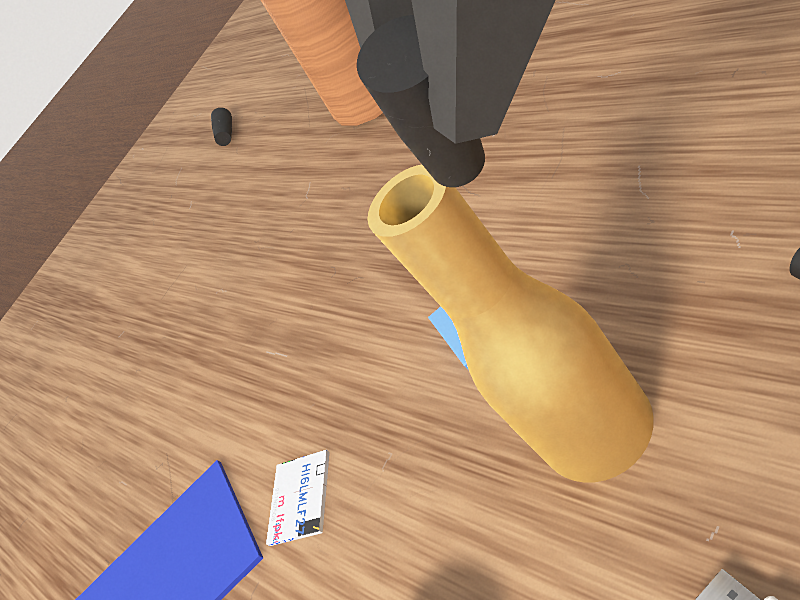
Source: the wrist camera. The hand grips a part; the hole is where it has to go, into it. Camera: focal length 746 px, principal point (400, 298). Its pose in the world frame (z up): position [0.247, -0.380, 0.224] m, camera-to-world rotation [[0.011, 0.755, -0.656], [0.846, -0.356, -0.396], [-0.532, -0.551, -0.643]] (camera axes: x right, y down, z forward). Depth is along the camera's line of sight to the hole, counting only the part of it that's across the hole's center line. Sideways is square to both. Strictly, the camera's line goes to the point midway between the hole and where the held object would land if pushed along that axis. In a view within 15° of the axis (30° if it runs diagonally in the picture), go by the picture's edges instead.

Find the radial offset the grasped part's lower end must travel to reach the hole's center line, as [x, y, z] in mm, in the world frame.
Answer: [-11.5, -17.9, 0.0]
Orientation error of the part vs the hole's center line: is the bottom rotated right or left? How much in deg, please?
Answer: Left, 3.7°
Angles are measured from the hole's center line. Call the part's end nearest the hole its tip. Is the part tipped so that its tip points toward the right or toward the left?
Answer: Its tip points toward the left.
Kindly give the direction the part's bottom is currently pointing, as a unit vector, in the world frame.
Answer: [-0.28, -0.18, -0.94]
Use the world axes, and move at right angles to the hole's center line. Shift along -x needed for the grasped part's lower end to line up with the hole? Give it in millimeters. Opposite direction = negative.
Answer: 11.5
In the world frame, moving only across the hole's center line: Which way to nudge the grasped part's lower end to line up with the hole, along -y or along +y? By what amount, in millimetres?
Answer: -y, 17.9 mm
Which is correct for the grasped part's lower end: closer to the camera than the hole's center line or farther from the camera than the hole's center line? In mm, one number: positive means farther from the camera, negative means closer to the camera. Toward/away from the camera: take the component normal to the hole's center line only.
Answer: -17.3
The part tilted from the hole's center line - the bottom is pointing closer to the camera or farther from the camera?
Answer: Farther
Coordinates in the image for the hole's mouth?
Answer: (405, 199)
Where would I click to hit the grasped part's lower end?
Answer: (457, 162)
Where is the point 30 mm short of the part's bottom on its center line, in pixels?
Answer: (400, 55)
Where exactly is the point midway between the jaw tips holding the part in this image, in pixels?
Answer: (429, 111)
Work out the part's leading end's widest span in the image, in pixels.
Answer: 58 px
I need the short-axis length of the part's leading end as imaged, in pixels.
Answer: 46 px
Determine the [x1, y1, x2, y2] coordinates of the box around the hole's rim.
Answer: [379, 174, 433, 225]
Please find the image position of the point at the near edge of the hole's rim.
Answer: (416, 215)
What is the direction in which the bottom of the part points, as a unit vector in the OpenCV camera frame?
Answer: [0.34, 0.37, 0.86]
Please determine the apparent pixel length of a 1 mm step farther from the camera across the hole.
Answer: 2.7
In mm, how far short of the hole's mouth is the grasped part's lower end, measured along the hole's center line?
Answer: 11.3 mm
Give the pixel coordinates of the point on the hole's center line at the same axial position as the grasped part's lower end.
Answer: (376, 164)
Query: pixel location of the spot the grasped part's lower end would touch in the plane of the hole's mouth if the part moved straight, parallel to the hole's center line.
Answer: (485, 201)
